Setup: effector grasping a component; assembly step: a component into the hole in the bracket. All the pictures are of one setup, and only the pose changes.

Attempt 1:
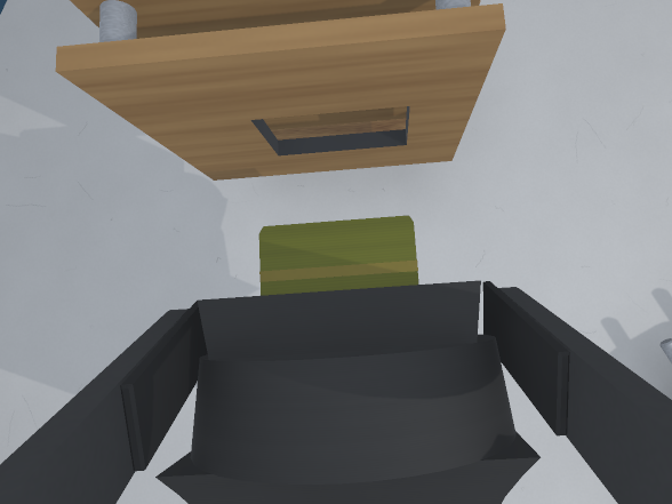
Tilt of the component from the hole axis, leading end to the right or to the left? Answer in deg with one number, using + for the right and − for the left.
0
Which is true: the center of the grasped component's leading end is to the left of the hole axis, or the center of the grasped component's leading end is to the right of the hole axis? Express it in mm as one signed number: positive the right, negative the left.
-0.2
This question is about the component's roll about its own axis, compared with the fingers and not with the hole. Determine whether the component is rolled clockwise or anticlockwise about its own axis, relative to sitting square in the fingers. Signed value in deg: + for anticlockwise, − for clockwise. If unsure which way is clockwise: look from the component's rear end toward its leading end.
6
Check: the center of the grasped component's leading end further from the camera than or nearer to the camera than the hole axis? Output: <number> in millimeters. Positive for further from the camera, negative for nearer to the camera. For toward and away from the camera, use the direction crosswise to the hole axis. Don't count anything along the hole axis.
0.7
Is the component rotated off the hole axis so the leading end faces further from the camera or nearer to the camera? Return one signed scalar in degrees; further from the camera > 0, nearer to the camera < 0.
0
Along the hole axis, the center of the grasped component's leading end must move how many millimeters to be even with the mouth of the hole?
19.4 mm

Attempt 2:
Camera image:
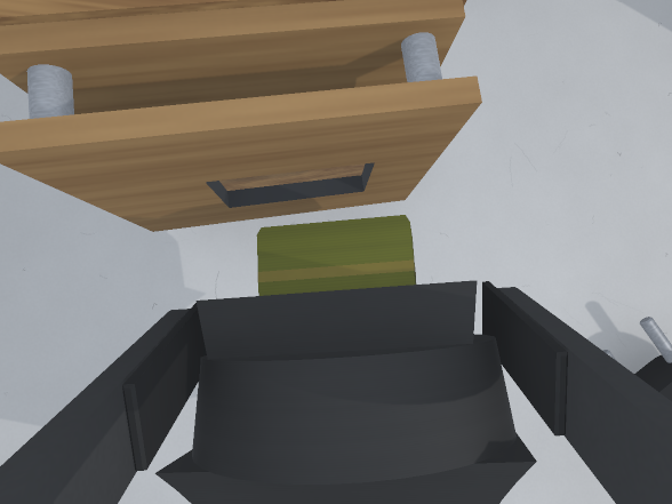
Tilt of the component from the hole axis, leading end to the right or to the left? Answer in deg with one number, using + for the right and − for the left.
5
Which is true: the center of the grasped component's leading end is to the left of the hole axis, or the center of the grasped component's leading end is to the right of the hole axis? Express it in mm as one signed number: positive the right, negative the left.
7.8
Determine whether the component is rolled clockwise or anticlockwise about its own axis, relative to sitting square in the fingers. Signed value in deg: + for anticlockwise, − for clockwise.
9
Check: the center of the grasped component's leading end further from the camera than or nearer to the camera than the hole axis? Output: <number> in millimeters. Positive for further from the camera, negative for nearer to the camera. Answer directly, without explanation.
2.5
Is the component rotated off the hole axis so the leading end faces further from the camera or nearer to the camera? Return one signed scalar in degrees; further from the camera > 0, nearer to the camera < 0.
0
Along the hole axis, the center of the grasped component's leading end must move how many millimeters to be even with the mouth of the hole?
8.9 mm

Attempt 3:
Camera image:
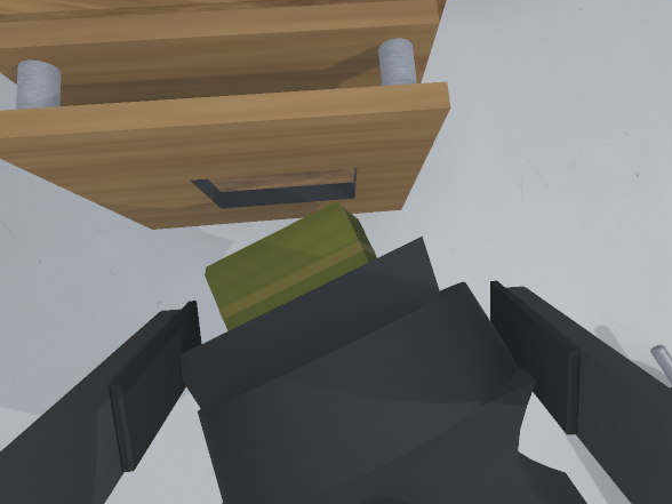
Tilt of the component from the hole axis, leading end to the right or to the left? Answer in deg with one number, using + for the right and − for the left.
-20
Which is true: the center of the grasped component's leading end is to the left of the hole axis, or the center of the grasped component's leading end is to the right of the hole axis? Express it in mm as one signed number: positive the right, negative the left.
0.2
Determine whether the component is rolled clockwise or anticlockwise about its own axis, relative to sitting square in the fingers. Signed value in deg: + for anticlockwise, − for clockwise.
11
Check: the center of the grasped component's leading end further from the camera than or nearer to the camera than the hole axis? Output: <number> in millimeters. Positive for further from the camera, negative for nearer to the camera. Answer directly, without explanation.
2.0
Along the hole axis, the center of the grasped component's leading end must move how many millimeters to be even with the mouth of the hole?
9.2 mm

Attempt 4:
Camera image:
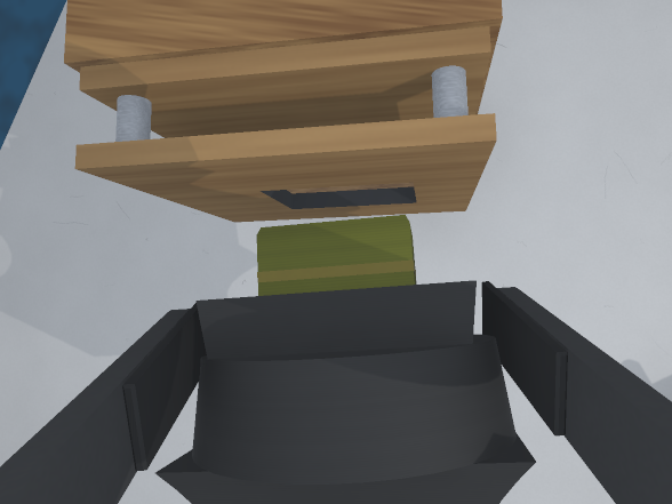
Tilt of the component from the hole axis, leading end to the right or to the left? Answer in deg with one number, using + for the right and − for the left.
-2
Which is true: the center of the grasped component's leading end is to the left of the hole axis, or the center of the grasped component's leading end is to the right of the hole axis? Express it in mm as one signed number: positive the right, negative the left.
-1.0
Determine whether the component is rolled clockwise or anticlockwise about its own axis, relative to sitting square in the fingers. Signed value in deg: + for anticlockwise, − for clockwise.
9
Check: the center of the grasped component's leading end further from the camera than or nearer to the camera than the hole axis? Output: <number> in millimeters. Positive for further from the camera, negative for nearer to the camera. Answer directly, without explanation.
-3.9
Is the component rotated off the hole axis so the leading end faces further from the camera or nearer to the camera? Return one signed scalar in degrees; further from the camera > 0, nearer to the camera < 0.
2
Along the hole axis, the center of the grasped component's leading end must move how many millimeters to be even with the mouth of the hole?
7.1 mm

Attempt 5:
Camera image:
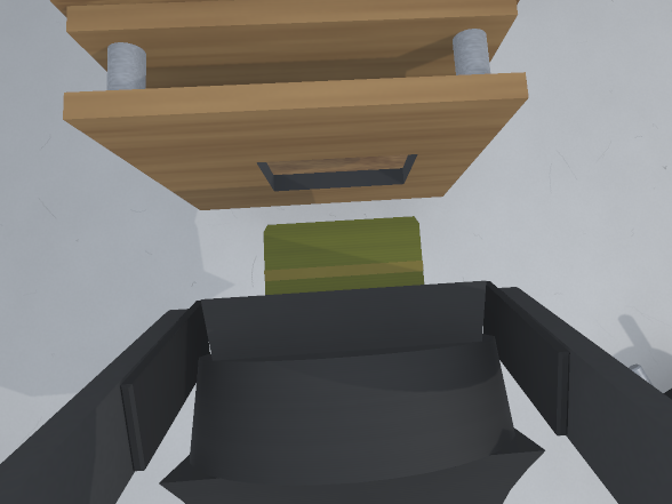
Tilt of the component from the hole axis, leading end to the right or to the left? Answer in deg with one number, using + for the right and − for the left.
0
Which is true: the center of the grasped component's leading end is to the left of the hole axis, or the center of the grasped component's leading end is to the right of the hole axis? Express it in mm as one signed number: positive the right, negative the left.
0.0
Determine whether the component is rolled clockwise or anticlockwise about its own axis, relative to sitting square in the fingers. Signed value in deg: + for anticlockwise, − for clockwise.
0
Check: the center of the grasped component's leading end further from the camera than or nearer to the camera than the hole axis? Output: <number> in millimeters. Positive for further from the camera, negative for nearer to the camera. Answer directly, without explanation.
0.0
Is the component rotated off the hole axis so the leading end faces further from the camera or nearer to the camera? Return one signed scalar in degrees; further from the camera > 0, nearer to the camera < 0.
0
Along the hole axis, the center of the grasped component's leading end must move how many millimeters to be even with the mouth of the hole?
11.1 mm

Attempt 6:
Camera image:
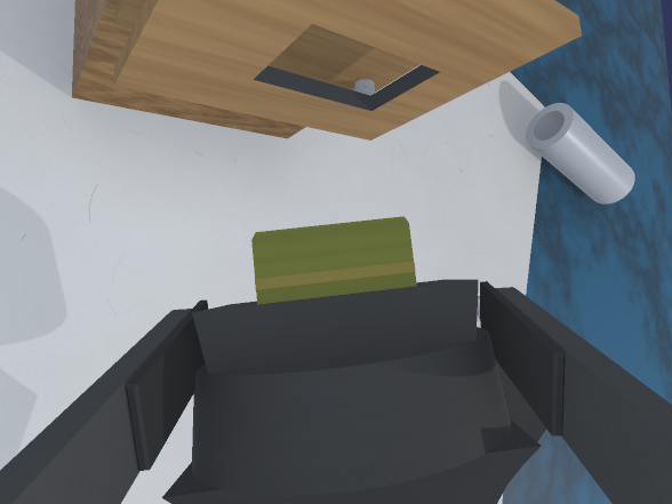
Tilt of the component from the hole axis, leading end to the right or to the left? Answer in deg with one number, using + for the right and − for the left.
-3
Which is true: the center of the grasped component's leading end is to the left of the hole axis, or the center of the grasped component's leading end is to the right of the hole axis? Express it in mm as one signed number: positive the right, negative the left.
-4.8
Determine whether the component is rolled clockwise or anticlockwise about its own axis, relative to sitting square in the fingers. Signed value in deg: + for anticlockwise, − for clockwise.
0
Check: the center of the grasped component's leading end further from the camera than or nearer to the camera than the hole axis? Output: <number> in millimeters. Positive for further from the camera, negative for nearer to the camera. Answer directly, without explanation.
6.9
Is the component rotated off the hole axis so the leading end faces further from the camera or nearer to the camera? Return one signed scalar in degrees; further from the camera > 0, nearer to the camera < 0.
-3
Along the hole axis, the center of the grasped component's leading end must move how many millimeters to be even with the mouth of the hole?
28.3 mm
